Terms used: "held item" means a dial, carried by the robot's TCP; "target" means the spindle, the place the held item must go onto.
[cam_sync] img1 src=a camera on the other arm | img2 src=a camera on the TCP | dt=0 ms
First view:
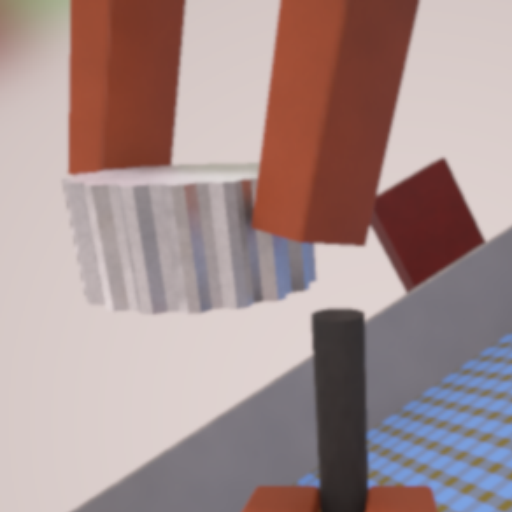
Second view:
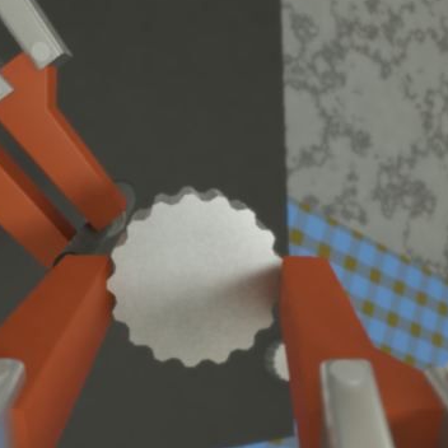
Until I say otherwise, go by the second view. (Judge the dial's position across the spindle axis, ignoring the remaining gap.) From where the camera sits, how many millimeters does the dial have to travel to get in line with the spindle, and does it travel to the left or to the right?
26.7 mm, to the left

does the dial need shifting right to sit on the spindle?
no

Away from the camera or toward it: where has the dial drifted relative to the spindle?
Toward it

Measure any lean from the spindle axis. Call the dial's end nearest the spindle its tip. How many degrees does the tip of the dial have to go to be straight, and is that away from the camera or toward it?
2°, toward the camera

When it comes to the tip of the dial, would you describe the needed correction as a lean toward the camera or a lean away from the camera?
Toward

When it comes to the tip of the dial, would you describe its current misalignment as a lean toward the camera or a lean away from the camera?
Away
